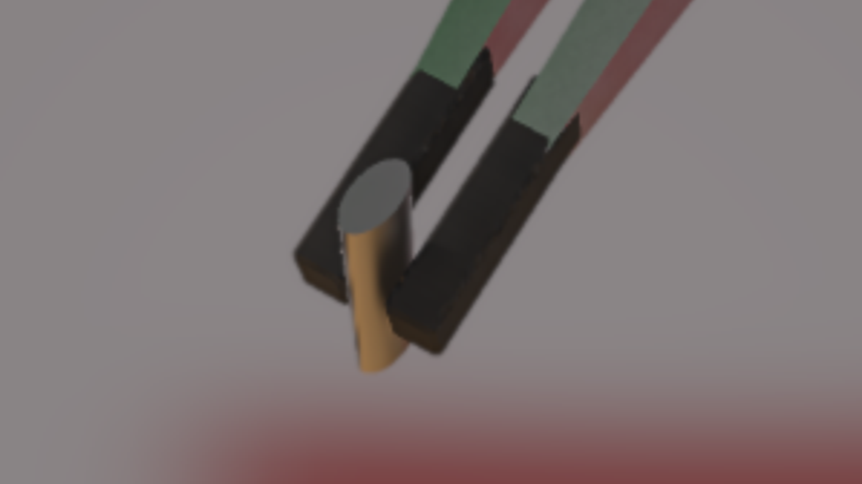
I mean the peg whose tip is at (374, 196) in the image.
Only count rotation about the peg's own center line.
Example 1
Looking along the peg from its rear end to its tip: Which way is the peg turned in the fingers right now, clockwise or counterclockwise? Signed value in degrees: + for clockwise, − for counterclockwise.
-5.4

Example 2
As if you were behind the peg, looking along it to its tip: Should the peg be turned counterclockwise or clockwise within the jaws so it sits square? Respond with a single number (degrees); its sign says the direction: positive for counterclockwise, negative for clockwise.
-5.4

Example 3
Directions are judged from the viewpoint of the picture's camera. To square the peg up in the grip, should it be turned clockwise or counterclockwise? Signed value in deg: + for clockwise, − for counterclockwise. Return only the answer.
-5.4

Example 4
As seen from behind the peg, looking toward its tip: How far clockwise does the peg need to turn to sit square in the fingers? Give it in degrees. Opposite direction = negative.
5.4
